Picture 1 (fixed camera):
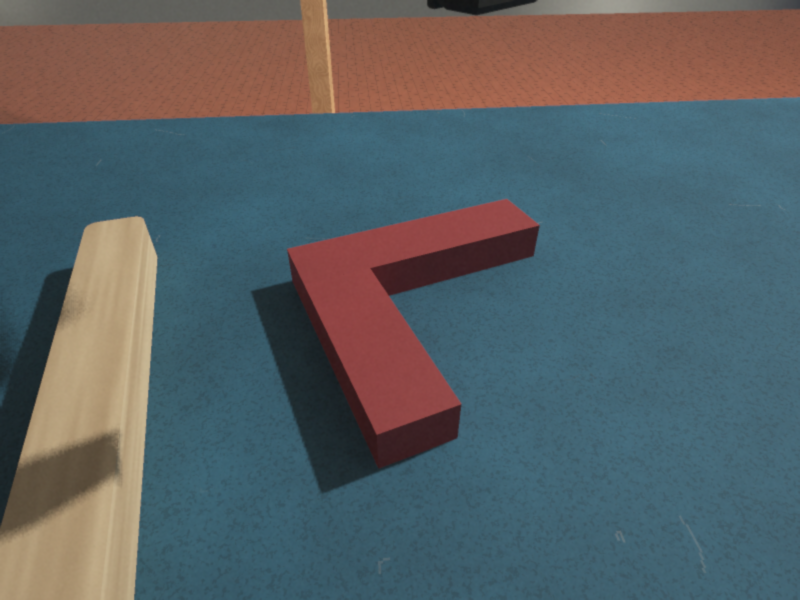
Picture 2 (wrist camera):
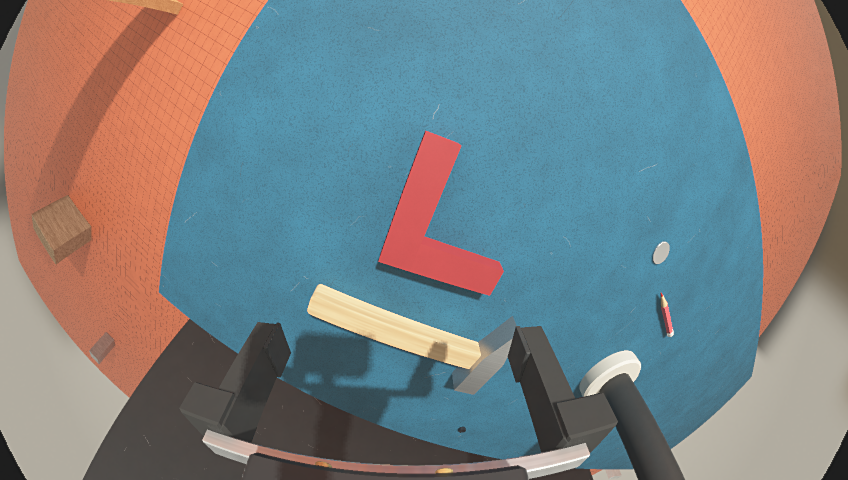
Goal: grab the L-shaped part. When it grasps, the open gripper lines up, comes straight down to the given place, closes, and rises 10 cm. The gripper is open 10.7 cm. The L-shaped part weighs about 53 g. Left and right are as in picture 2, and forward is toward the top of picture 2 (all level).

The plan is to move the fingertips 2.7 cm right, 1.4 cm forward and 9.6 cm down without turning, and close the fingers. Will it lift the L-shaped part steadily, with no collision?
Yes.
